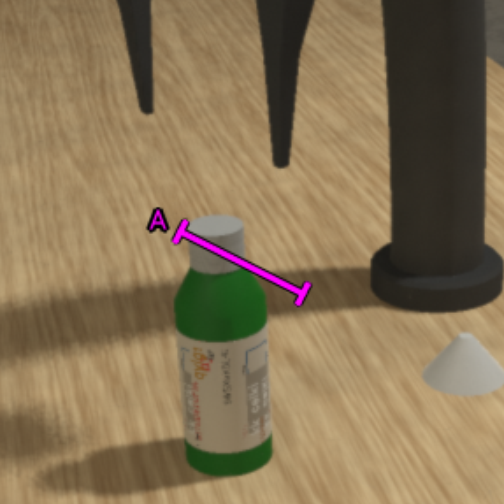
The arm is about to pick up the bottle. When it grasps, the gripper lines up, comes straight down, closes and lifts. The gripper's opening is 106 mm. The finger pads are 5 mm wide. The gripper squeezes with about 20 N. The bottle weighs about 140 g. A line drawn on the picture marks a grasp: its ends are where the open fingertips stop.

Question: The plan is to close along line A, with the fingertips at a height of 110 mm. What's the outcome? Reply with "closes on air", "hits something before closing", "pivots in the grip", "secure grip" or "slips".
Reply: slips
